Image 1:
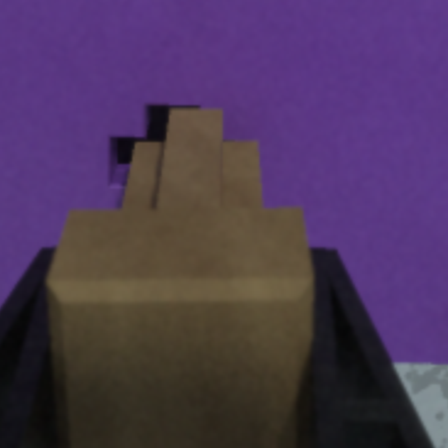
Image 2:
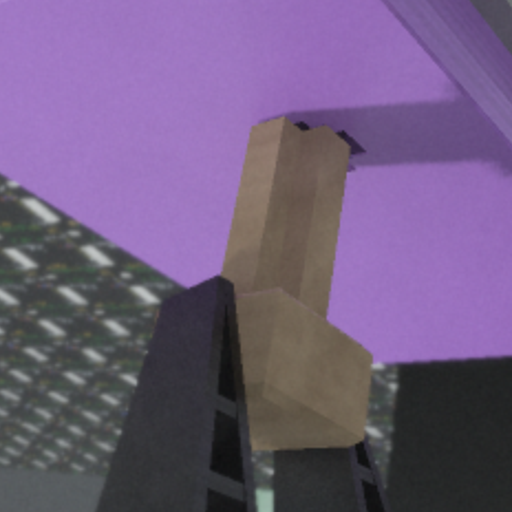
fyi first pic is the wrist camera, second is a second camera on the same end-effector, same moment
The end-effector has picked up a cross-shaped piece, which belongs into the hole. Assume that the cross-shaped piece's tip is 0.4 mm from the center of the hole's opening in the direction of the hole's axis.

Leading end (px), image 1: [197, 163]
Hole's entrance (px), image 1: [171, 163]
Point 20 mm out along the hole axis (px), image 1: [152, 266]
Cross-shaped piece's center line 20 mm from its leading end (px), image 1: [190, 271]
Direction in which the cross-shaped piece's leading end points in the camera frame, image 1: [-0.03, -0.31, 0.95]
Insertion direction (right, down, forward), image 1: [0.00, -0.29, 0.96]
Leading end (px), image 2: [298, 144]
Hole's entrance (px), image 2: [313, 151]
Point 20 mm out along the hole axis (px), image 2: [288, 299]
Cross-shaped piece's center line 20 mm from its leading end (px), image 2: [273, 291]
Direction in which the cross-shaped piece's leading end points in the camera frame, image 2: [0.16, -0.83, 0.53]
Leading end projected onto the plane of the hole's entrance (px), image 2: [298, 141]
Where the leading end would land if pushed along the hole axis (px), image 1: [197, 161]
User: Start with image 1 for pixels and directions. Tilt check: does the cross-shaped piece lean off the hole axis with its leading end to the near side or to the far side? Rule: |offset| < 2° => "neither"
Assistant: neither
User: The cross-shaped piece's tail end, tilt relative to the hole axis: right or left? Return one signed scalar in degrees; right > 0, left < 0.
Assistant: 1.7
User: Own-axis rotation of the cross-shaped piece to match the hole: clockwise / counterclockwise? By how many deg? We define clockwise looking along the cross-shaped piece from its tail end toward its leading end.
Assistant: Clockwise, 1.7°
